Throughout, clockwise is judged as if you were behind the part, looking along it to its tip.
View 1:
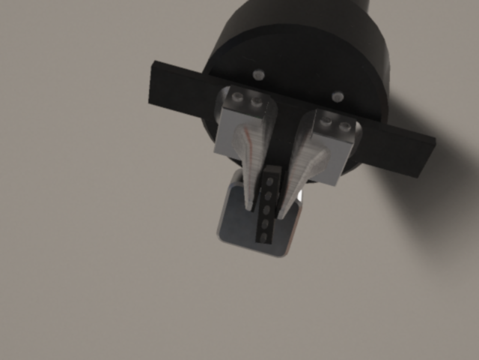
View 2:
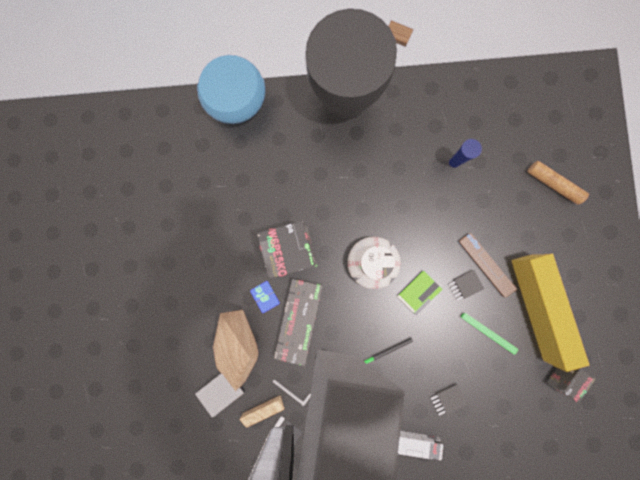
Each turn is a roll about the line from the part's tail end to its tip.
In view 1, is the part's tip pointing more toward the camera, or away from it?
Toward
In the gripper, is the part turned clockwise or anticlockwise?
Clockwise
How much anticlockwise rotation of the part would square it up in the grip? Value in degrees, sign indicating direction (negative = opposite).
+9
